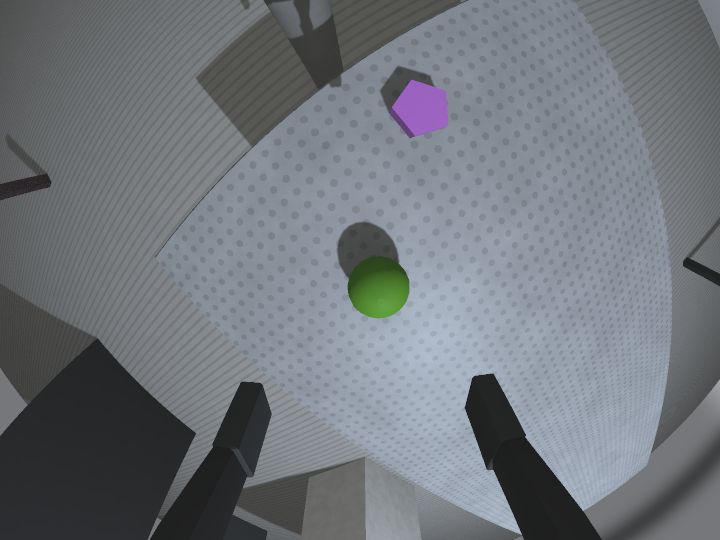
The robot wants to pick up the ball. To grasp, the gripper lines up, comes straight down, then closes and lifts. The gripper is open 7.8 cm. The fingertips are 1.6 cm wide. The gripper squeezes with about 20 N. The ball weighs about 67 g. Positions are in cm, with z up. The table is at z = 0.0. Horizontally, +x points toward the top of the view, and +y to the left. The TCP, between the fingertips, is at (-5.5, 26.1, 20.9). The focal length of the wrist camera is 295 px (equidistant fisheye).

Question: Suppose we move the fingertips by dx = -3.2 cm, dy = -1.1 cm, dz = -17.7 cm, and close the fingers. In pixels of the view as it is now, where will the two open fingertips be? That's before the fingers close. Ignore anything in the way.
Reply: (334, 288) and (415, 285)

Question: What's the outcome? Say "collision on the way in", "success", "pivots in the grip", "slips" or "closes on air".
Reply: success

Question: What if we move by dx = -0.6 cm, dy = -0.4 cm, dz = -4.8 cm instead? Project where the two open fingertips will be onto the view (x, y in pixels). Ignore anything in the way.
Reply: (300, 345) and (447, 339)

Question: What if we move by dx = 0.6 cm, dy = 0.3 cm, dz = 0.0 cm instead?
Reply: (258, 388) and (464, 382)
